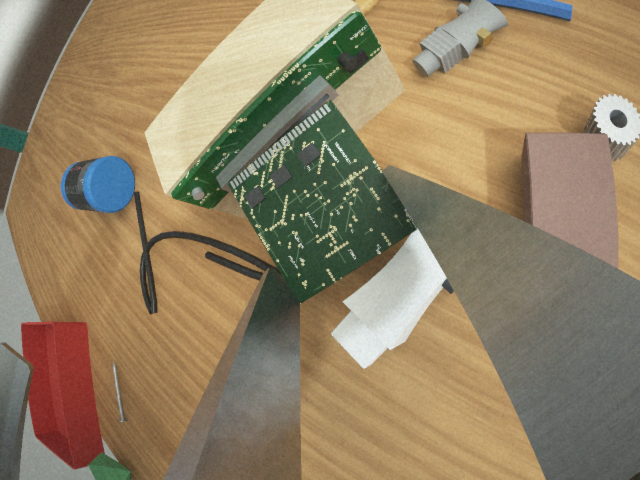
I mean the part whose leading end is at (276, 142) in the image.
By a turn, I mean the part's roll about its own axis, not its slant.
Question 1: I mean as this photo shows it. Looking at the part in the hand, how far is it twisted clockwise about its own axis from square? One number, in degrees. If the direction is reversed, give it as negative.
-1

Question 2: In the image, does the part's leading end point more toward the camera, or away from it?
Away
